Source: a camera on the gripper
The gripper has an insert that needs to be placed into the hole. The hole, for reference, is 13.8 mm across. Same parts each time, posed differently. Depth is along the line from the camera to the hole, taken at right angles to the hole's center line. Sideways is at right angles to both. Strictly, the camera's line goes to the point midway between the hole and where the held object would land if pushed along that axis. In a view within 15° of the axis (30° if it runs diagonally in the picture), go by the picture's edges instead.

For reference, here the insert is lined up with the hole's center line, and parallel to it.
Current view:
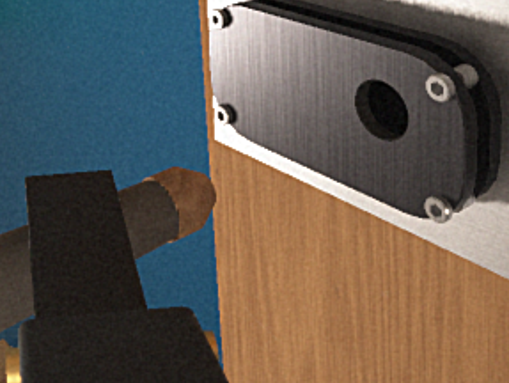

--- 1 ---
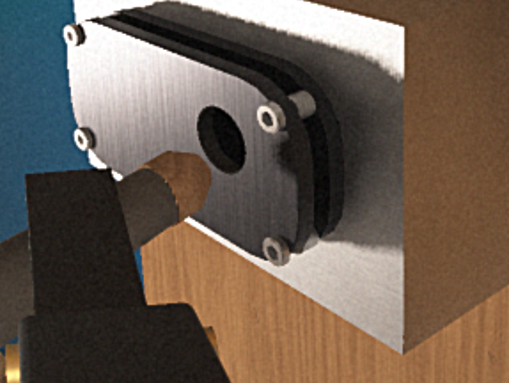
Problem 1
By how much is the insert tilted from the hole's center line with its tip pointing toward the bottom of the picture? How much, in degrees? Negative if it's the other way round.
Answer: -7
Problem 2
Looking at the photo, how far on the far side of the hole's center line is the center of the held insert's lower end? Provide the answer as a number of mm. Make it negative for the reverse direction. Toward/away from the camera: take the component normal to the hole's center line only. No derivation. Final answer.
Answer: -2.1
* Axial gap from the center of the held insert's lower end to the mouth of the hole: 9.2 mm

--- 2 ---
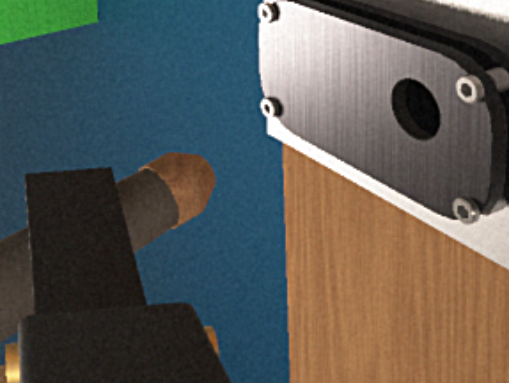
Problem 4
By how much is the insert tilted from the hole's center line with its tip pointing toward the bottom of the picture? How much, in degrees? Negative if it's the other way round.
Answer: -10
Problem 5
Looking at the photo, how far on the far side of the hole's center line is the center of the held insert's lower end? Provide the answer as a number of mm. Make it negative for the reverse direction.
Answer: -7.1
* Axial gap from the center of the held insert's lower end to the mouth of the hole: 60.3 mm

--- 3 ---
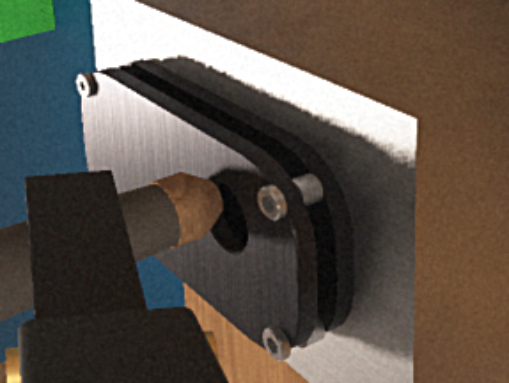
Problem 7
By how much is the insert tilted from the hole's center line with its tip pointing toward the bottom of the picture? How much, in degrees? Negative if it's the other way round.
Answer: 0
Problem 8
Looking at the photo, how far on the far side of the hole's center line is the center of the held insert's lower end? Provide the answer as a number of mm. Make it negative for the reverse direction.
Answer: 1.3
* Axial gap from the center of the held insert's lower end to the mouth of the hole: 0.1 mm

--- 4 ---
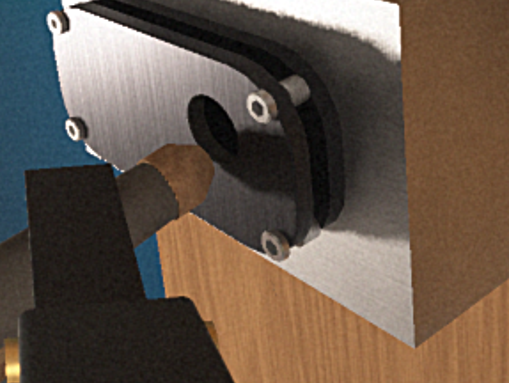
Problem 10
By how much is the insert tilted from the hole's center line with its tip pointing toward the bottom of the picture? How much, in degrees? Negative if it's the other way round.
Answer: -6
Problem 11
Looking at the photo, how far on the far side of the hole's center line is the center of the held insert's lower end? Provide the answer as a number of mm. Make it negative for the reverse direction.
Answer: 4.0
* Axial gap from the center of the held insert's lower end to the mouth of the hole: 2.7 mm

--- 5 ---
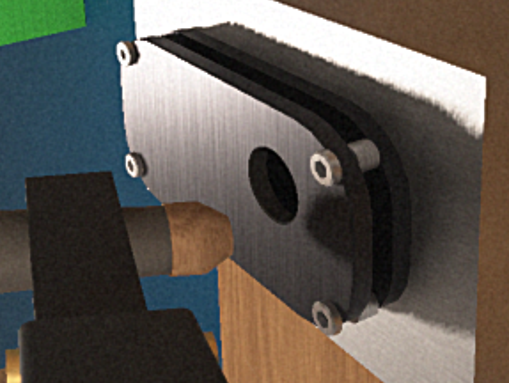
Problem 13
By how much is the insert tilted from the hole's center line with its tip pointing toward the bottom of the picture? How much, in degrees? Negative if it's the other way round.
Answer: 14
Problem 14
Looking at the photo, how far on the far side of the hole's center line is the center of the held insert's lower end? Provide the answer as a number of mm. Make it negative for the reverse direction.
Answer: 4.9
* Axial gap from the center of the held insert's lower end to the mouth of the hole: 9.4 mm

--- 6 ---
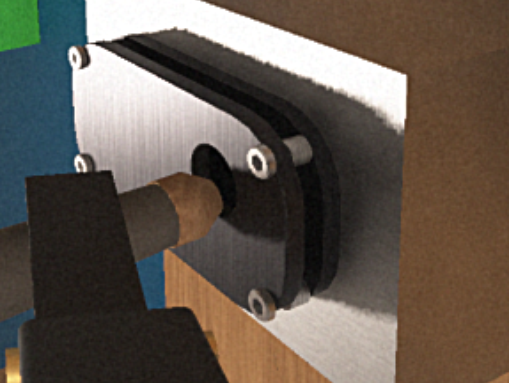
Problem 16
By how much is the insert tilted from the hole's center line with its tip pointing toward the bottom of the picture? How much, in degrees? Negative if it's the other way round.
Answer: -2
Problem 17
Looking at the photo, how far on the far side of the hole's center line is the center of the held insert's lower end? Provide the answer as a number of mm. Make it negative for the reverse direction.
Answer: 2.1
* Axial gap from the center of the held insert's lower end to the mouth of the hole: 0.3 mm

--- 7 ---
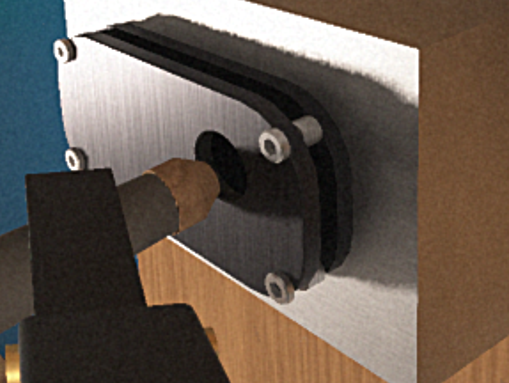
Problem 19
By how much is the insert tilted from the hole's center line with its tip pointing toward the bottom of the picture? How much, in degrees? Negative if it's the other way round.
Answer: -2
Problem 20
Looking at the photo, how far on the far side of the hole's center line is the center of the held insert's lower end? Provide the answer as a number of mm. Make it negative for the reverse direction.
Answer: 3.9
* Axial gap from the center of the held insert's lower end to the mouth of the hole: 0.9 mm
